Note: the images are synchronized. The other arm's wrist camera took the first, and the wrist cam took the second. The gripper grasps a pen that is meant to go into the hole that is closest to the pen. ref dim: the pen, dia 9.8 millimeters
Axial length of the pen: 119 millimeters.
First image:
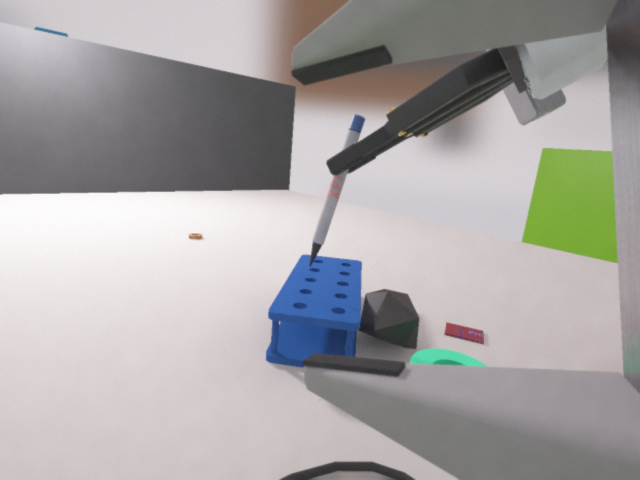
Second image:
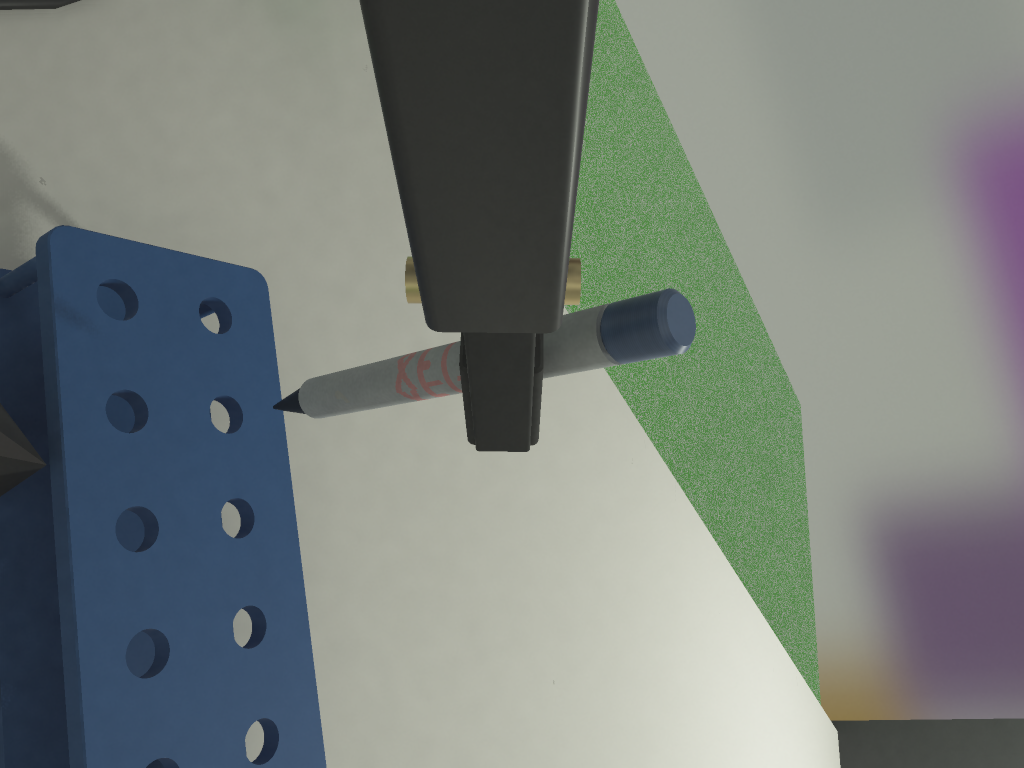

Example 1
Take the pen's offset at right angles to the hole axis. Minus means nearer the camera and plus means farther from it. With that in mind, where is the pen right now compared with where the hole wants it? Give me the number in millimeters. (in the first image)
+2 mm

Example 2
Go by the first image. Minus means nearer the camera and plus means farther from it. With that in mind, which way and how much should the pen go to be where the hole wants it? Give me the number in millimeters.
-2 mm

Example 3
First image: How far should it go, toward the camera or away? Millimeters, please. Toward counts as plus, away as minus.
+2 mm

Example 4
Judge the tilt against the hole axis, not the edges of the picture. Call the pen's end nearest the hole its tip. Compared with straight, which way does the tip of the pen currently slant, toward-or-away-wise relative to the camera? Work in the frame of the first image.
Toward the camera

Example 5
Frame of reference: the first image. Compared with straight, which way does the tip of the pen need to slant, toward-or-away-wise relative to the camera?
Away from the camera

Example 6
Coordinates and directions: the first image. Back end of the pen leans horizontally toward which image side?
Right

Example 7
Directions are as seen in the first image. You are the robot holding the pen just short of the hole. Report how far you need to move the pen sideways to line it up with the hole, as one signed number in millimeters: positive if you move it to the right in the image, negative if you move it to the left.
-2 mm

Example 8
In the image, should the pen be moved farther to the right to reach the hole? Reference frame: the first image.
No

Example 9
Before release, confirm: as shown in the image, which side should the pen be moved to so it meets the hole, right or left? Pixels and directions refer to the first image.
Left
